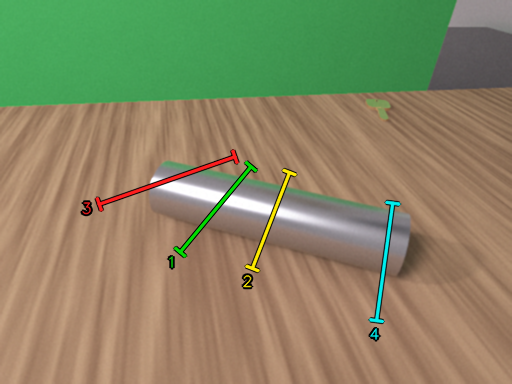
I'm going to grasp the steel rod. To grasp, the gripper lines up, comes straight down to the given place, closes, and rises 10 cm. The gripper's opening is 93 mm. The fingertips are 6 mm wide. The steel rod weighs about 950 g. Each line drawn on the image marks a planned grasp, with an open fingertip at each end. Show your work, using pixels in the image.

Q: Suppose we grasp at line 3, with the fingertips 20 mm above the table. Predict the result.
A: Open fingertips: (99, 204) and (234, 156)
Way in: clear.
The fingers overlap it by 14 mm from their tips.
They meet a corner or a slope.
That's too steep for friction to hold.
Answer: It slips out as the fingers close.
